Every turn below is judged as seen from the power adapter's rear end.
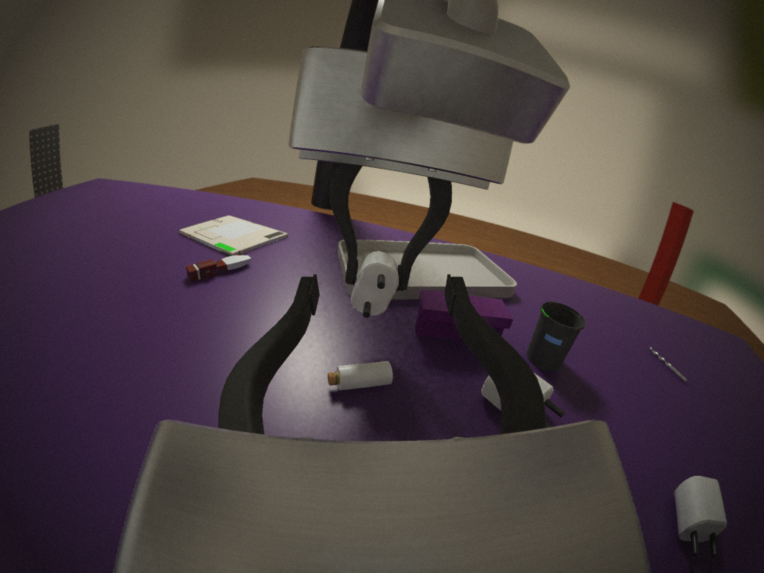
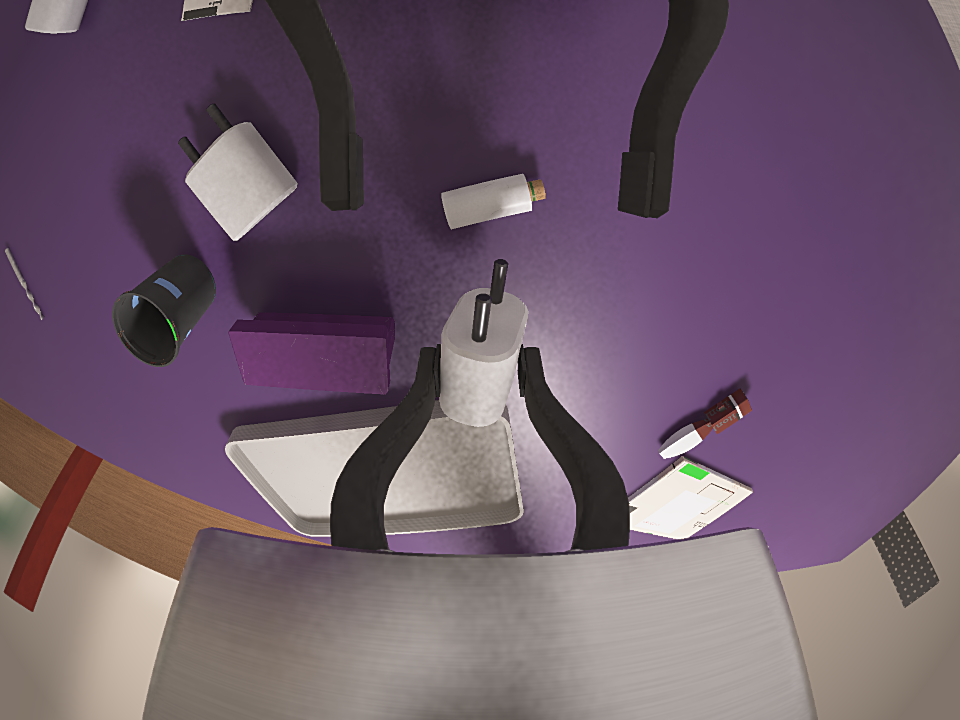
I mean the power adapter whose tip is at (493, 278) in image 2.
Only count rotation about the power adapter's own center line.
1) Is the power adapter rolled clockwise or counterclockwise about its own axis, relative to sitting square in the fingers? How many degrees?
Counterclockwise, 17 degrees

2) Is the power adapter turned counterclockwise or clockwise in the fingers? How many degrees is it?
Counterclockwise, 17 degrees
